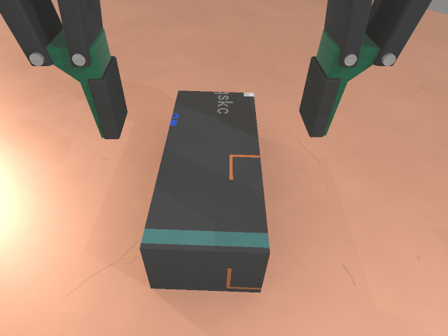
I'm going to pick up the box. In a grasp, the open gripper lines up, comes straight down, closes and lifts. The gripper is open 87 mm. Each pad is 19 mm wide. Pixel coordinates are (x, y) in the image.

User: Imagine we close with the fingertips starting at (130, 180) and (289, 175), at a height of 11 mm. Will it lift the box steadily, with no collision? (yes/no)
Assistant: yes
